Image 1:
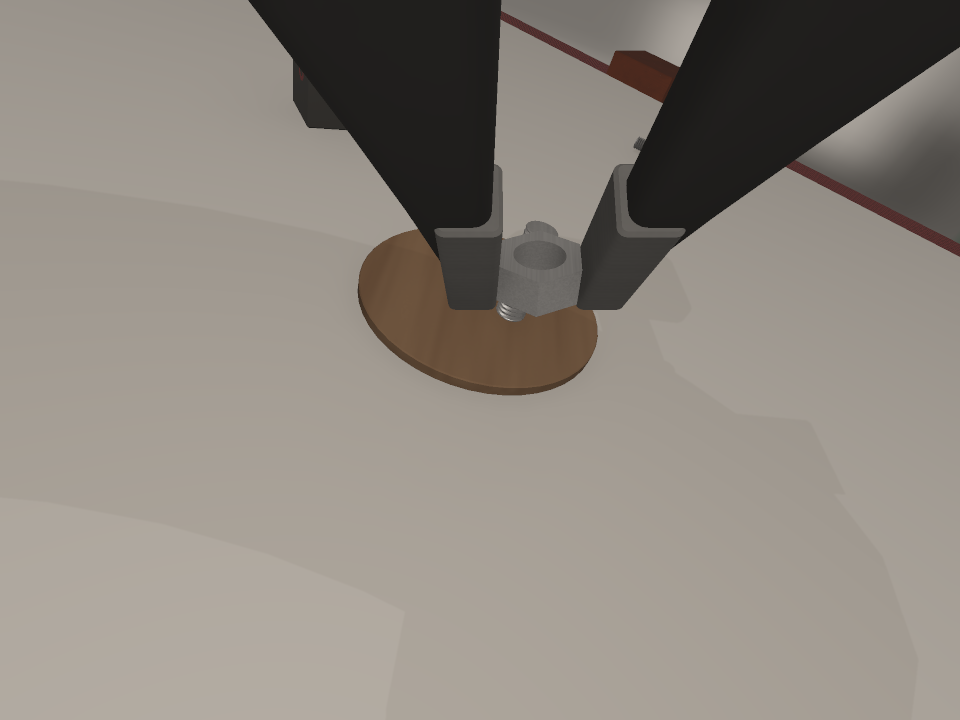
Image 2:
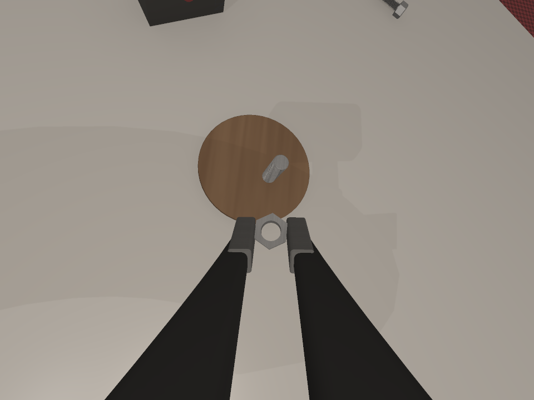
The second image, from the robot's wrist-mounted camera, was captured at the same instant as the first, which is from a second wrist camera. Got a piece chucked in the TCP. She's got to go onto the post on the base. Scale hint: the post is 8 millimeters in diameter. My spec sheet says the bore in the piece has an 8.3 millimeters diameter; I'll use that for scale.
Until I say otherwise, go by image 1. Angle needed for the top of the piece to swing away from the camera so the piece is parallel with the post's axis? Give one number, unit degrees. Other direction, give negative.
4.3
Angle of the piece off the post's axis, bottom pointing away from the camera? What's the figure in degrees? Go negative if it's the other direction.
4.3
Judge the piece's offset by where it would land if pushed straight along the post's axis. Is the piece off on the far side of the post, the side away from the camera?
No
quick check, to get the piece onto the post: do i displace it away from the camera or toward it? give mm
away from the camera, 35.8 mm
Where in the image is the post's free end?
(542, 229)
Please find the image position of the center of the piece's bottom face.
(536, 290)
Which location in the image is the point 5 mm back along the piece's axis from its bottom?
(538, 264)
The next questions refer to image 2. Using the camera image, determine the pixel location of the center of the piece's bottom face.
(270, 232)
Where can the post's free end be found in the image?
(281, 162)
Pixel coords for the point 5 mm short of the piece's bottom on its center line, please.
(270, 231)
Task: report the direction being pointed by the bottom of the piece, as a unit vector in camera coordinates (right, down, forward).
[0.01, 0.21, 0.98]
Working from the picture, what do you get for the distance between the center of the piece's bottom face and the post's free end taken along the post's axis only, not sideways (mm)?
7.6 mm
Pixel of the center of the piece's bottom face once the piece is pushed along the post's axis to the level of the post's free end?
(266, 234)
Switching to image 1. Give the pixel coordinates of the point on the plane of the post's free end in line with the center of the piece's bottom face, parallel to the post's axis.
(522, 323)
